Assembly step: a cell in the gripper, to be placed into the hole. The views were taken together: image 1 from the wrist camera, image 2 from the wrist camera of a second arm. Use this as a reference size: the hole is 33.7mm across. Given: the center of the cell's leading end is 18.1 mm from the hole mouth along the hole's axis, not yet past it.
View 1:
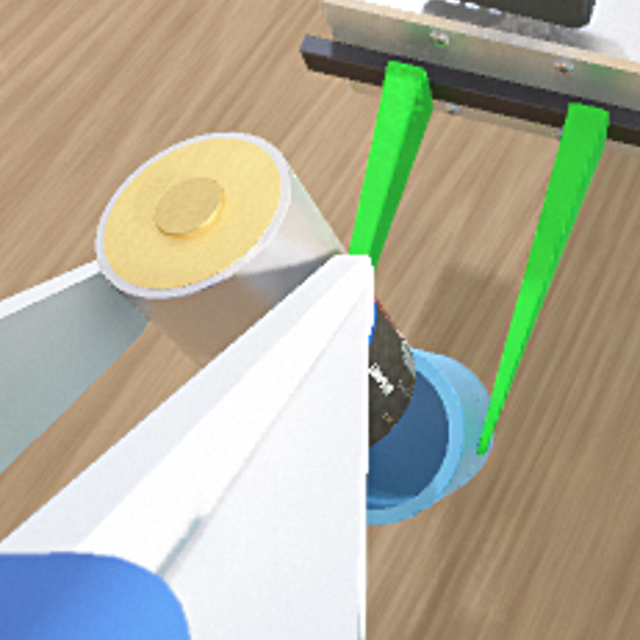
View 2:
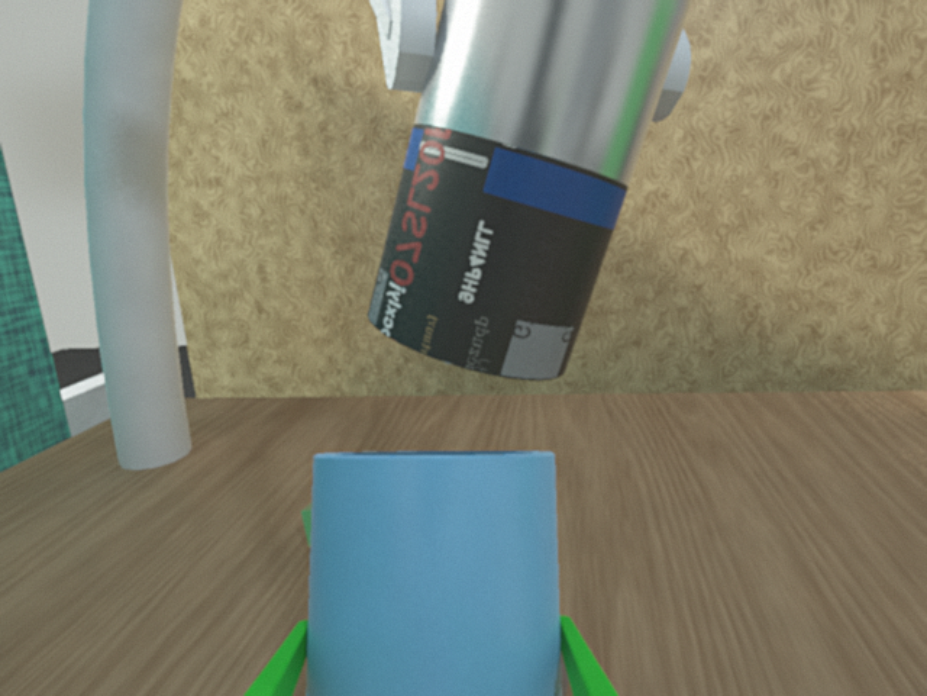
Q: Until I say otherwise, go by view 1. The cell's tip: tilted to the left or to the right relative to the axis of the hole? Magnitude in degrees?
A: 10 degrees right

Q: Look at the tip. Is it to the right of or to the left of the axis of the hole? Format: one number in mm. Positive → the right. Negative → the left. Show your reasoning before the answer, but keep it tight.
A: Tip at [340, 388], hole at [374, 433]
Gap along the axis ≈ 18.1 mm
Pushed straight in, it lands at [361, 388]
Its miss has a component of 14.0 px to the left
Scale that way ≈ 4.43 px/mm
Offset = 14.0 / 4.43 = 3.2 mm
Final answer: -3.2

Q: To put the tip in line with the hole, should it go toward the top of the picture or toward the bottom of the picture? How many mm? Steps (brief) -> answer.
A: Tip at [340, 388], hole at [374, 433]
Gap along the axis ≈ 18.1 mm
Pushed straight in, it lands at [361, 388]
Its miss has a component of 44.5 px toward the top of the picture
Scale that way ≈ 4.51 px/mm
Offset = 44.5 / 4.51 = 9.9 mm
Final answer: 9.9 mm down

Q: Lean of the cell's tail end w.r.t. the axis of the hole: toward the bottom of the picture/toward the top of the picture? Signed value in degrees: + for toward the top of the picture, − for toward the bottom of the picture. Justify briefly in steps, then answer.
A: Tip at [340, 388]
50 mm back along its center line: [224, 249]
If it were straight, that would be at [256, 386]
The difference has a component of 139.7 px toward the top of the picture
At about 6.16 px/mm, that's 139.7 / 6.16 = 22.7 mm
Its tail end leans asin(22.7 / 50) = 27° that way, so its tip points toward the bottom of the picture
Final answer: 27
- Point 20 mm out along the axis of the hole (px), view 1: [351, 437]
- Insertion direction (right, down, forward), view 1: [0.04, 0.11, 0.99]
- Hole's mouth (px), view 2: [435, 452]
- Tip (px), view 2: [467, 340]
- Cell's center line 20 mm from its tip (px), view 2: [502, 218]
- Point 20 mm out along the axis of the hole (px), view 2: [435, 337]
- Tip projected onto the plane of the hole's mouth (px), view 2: [468, 453]

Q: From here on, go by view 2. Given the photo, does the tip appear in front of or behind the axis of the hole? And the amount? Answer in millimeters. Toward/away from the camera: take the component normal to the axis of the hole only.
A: 8.9 mm in front

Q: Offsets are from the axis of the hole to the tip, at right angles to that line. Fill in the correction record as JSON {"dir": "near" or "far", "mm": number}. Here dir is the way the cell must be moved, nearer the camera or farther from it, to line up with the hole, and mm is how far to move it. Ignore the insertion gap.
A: {"dir": "far", "mm": 8.9}
